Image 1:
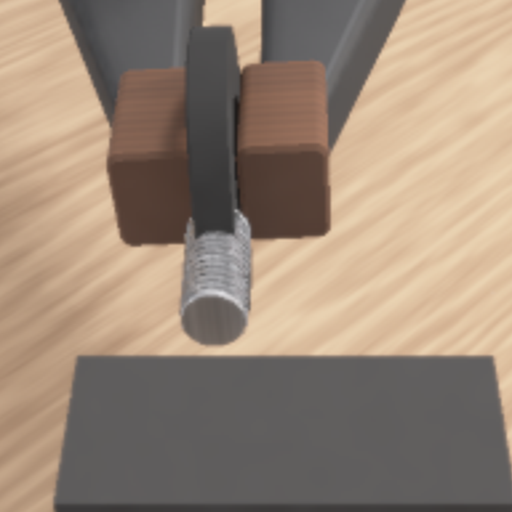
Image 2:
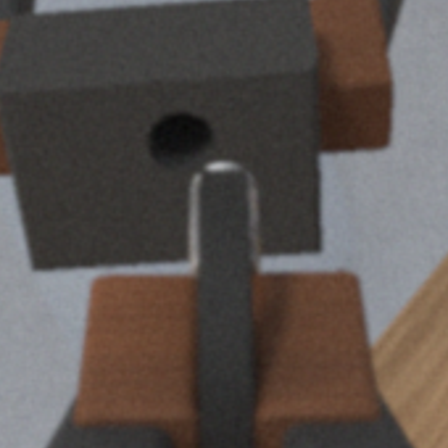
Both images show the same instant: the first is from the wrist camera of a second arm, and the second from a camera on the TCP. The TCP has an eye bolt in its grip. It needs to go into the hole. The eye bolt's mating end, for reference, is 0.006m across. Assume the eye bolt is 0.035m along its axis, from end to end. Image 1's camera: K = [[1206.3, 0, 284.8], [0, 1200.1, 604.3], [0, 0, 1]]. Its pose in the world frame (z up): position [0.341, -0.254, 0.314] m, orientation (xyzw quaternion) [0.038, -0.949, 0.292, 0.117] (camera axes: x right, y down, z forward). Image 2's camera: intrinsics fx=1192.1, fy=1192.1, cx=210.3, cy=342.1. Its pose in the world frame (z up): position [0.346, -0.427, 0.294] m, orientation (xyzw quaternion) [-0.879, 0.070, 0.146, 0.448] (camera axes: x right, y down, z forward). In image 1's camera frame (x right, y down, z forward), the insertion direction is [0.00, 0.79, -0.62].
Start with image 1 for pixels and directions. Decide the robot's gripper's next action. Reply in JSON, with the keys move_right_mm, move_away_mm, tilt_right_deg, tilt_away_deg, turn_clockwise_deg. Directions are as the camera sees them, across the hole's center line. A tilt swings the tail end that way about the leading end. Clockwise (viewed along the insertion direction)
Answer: {"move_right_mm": 4.2, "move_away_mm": 1.0, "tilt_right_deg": 0, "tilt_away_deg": 0, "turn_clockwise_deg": 0}
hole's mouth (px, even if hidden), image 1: [260, 421]
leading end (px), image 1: [213, 321]
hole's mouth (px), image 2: [181, 142]
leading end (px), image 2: [223, 189]
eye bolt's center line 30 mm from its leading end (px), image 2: [227, 417]
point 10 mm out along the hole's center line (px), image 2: [179, 198]
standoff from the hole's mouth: 11.0 mm
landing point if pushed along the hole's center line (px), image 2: [222, 128]
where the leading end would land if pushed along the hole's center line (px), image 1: [208, 410]
